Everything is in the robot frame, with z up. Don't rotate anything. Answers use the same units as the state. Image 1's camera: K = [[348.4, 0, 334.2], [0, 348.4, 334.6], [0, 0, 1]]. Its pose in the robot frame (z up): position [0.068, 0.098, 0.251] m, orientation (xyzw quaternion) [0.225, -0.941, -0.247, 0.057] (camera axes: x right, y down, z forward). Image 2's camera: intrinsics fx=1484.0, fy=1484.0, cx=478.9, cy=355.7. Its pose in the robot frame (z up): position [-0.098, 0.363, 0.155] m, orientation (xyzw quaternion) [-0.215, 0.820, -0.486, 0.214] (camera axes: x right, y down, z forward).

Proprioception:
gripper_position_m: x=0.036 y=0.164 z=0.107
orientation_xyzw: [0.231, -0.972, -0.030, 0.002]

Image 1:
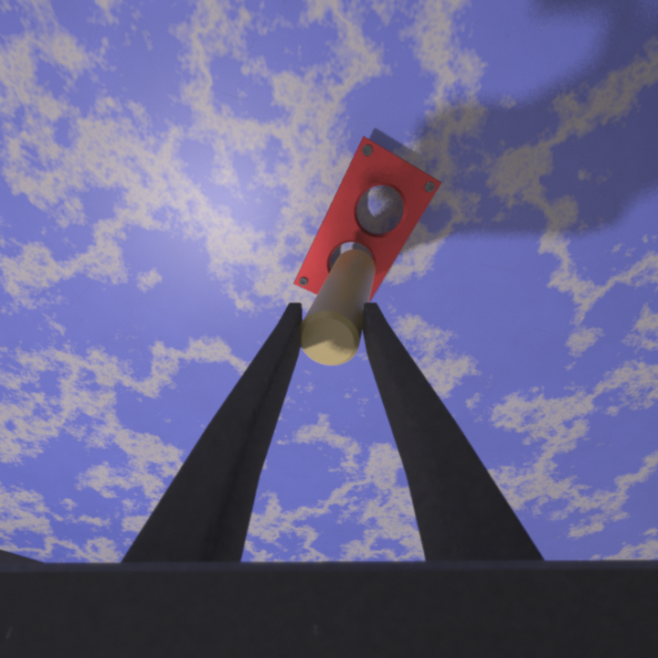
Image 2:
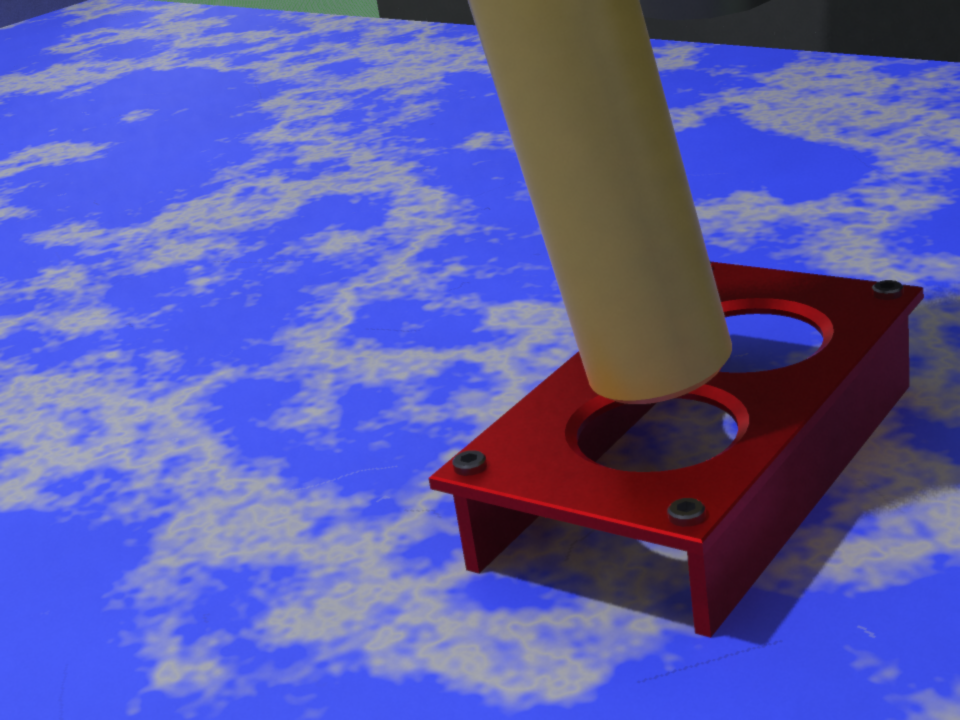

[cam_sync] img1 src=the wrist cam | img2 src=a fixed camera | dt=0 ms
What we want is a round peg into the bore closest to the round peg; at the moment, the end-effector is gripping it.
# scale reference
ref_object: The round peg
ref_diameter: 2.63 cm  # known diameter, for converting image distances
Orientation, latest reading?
[0.231, -0.972, -0.030, 0.002]

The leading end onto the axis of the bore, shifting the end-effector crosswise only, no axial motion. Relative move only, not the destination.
x=0.002 y=0.002 z=0.000
